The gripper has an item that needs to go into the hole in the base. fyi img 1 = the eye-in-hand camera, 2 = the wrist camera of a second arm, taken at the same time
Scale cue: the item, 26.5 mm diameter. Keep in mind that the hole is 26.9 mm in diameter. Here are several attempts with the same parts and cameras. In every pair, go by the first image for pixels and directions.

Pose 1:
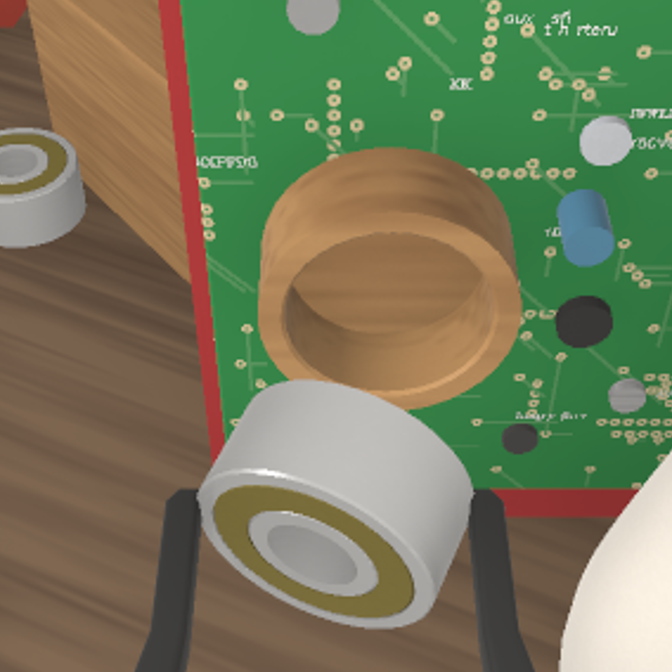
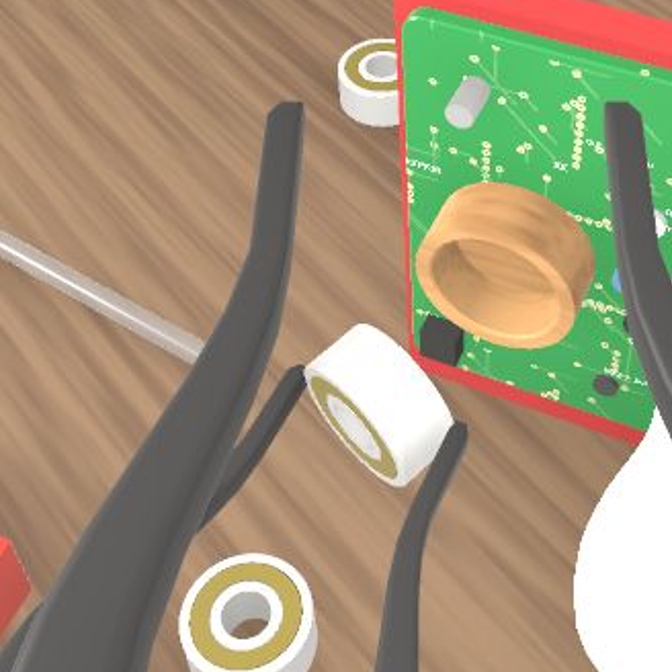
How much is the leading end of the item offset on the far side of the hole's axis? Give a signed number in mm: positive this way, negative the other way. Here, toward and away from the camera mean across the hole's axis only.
-8.1
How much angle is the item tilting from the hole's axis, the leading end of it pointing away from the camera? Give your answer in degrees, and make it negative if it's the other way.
-6
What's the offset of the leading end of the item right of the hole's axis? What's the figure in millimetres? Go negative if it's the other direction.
-4.3
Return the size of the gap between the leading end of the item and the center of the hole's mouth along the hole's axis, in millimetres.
32.0 mm

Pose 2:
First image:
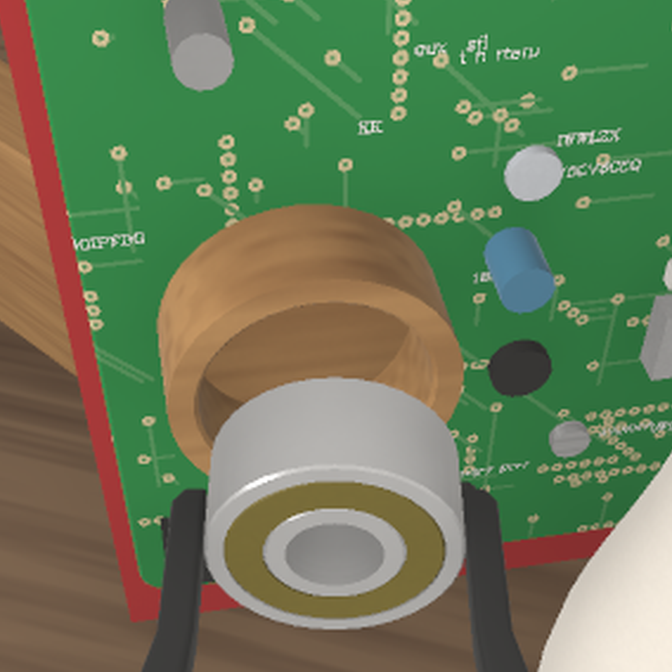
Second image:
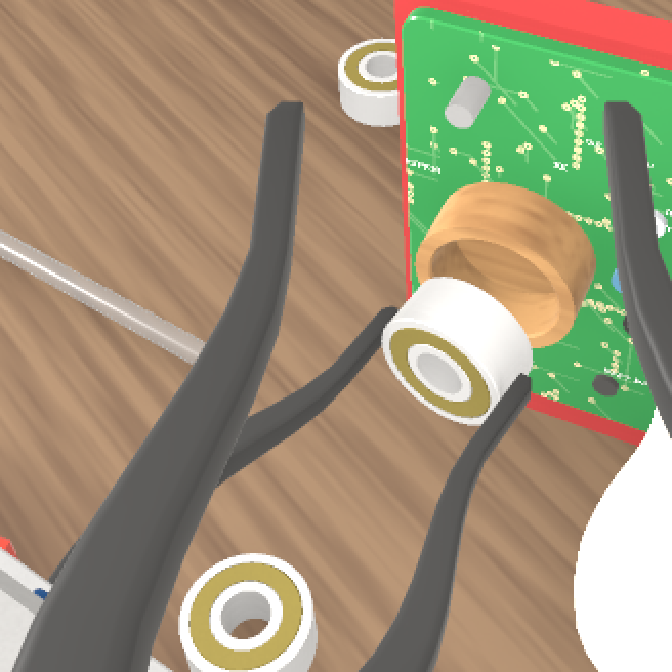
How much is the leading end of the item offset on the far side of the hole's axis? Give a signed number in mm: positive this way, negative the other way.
0.1
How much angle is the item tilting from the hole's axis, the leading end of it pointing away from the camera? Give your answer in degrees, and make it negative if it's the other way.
2
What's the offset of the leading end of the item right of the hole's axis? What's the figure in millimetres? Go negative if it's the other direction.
0.1
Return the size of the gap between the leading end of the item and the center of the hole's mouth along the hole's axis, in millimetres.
10.7 mm

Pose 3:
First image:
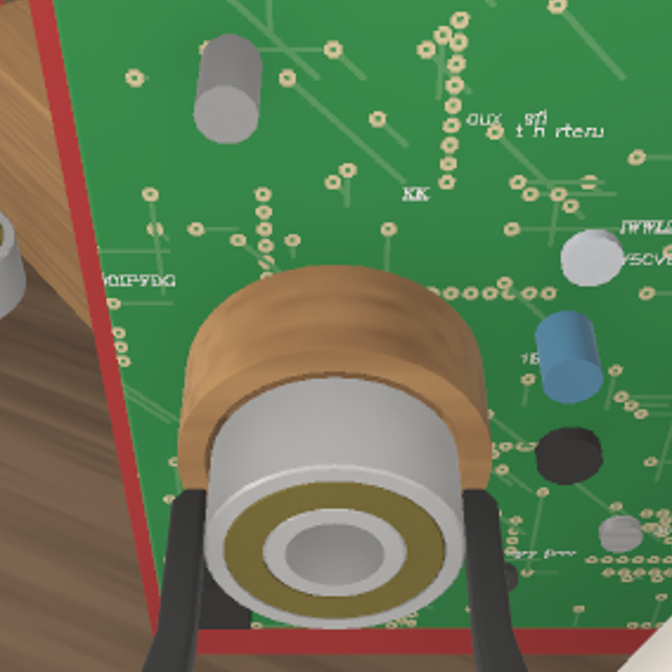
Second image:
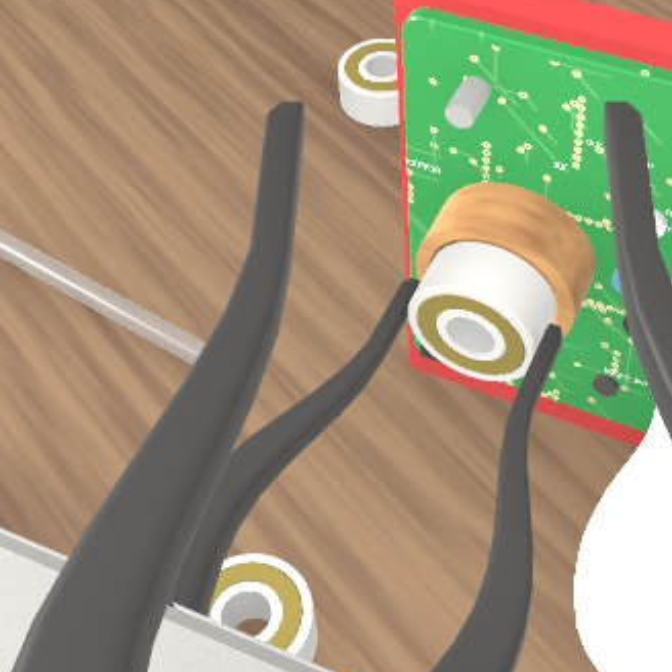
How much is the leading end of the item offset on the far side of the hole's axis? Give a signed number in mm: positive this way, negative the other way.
0.0
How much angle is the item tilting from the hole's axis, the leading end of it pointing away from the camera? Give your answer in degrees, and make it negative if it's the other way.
0
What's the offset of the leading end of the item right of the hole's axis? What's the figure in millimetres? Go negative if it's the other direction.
0.0
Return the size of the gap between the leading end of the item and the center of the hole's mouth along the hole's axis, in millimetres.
0.2 mm

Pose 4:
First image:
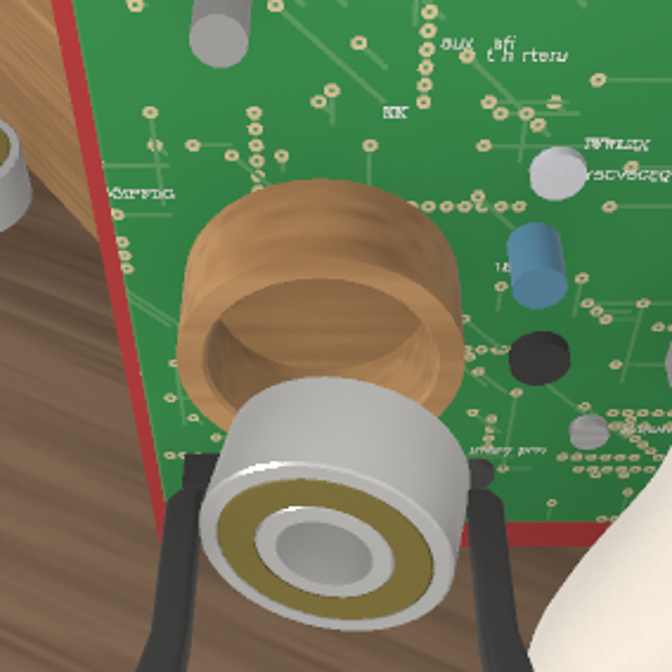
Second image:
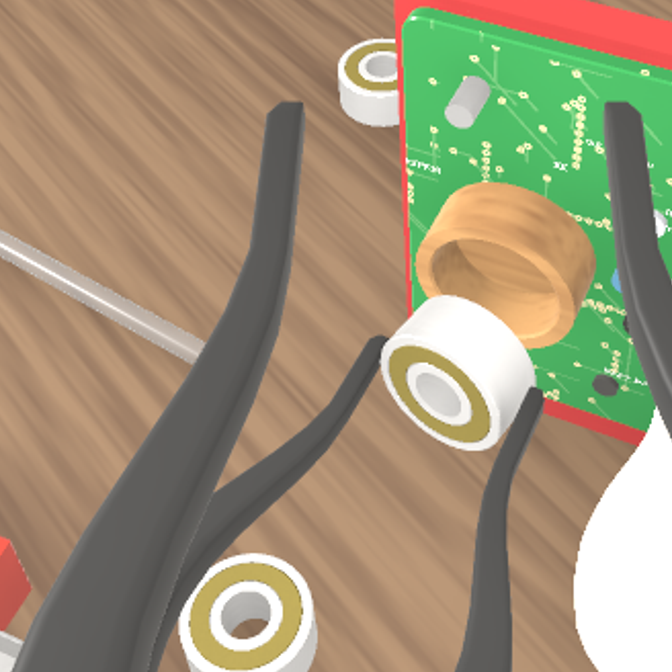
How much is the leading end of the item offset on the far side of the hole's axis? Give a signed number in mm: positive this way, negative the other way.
-2.5
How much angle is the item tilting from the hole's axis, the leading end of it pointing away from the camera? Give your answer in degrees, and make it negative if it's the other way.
4
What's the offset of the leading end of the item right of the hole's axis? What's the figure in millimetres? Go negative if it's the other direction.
3.0
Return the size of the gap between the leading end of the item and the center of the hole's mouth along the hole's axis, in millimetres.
17.2 mm
